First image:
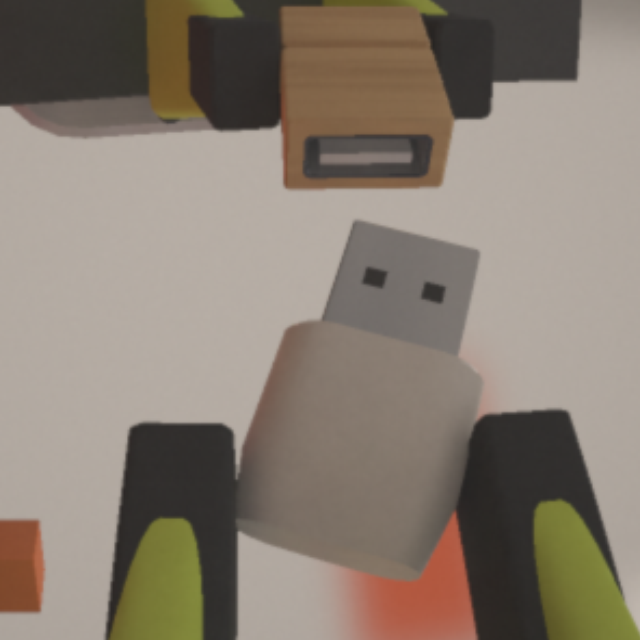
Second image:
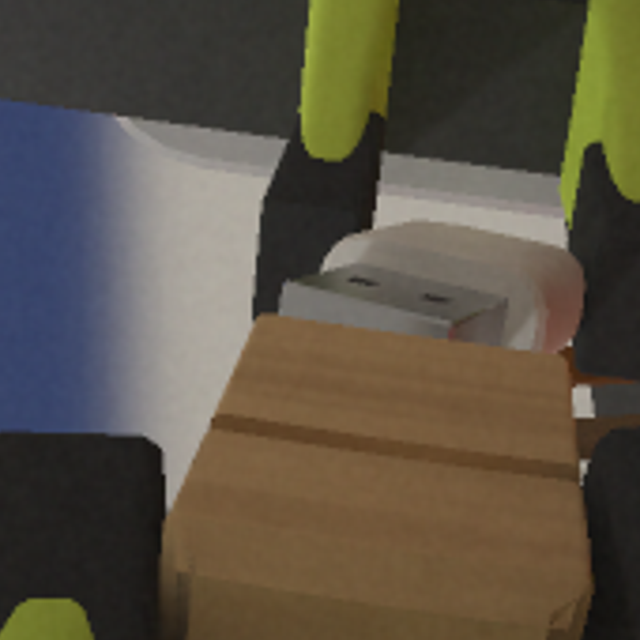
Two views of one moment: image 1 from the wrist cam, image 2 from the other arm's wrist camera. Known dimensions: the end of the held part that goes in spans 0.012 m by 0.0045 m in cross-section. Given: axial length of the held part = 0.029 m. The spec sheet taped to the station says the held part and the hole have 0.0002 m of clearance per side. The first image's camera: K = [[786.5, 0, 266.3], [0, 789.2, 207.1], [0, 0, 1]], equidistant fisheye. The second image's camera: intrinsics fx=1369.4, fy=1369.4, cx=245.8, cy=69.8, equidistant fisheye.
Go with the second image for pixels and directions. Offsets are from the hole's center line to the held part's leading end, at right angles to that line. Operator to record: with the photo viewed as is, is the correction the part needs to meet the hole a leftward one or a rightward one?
Rightward

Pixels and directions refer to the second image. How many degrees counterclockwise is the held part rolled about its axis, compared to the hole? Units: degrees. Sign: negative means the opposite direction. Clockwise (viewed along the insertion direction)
0

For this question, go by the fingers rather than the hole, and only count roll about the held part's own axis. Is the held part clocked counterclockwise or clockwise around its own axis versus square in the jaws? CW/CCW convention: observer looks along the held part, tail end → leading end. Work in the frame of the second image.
counterclockwise

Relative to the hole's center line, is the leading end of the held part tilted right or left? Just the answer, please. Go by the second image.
left

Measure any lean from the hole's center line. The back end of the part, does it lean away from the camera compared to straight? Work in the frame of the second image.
Yes

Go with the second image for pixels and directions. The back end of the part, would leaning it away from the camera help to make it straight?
No

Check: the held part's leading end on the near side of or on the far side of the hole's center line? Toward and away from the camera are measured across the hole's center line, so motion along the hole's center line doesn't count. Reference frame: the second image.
far side

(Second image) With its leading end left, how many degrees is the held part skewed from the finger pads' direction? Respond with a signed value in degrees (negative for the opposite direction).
19
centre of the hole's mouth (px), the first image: [367, 156]
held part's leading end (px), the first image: [415, 246]
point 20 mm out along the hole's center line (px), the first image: [391, 311]
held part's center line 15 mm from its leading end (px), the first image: [374, 390]
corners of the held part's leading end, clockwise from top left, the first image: [354, 217], [481, 249], [472, 275], [351, 244]
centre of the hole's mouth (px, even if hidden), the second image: [401, 411]
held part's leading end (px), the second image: [360, 335]
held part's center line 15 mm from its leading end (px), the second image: [440, 303]
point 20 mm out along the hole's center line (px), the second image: [419, 286]
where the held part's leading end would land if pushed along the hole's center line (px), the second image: [340, 416]
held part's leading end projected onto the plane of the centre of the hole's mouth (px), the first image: [398, 162]
